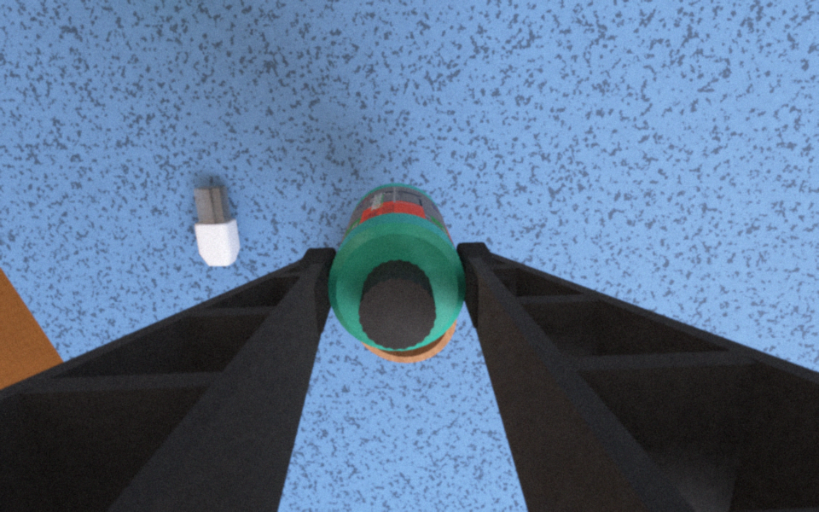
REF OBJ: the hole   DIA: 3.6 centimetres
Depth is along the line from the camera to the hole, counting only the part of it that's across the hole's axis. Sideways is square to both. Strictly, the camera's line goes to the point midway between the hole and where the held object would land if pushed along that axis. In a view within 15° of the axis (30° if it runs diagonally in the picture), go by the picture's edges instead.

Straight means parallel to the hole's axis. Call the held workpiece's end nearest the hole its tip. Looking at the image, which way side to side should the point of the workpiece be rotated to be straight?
Right
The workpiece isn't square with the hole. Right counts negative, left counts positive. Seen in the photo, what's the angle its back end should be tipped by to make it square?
8°
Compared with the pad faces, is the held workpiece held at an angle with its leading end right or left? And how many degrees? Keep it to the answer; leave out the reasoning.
0°
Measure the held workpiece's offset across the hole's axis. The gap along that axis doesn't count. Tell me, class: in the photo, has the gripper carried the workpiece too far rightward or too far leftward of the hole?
It has carried it too far leftward.
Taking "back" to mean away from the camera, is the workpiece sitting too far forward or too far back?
too far forward
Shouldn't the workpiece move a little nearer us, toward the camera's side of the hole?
No
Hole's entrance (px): [402, 314]
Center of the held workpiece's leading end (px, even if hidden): [396, 228]
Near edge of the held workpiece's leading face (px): [411, 191]
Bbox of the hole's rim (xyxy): [355, 269, 449, 356]
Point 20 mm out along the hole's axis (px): [393, 338]
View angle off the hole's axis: 26°
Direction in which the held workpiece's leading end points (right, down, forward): [-0.03, -0.30, 0.95]
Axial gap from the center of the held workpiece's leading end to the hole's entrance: 8.6 mm
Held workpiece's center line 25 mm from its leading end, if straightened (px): [383, 249]
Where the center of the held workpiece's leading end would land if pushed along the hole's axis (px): [400, 222]
